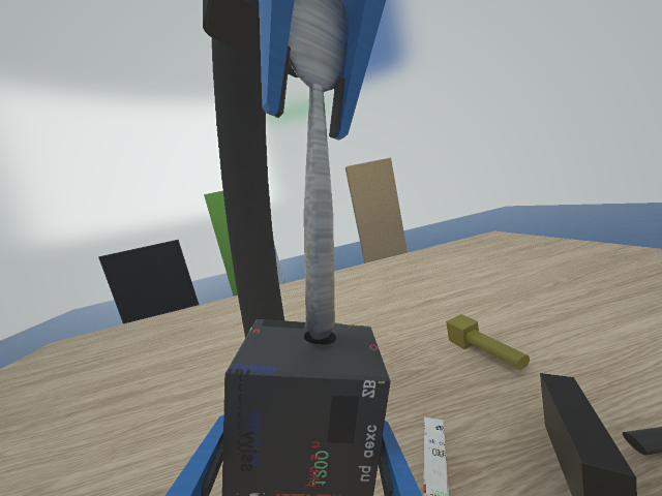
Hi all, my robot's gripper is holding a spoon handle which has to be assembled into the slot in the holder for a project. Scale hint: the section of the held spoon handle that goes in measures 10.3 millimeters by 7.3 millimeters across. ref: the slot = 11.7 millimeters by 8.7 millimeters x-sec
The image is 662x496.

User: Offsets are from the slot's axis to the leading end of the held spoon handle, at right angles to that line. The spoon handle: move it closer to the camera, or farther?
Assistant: Farther
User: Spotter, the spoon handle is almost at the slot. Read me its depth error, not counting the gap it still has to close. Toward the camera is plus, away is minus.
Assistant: +3.0 mm
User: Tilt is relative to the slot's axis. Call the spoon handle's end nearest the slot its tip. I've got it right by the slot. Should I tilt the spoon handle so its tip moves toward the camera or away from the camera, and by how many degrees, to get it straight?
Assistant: Tip away from the camera, 7°
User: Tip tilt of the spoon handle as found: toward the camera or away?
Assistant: As found, the tip is tilted 7° toward the camera.
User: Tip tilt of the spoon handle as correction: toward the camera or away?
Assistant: As correction, the tip should be tilted 7° away from the camera.
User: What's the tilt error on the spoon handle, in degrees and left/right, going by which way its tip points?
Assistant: 6° right
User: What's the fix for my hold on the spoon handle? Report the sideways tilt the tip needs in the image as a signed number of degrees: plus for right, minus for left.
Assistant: -6°
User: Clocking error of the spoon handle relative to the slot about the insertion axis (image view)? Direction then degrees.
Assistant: CCW 30 deg
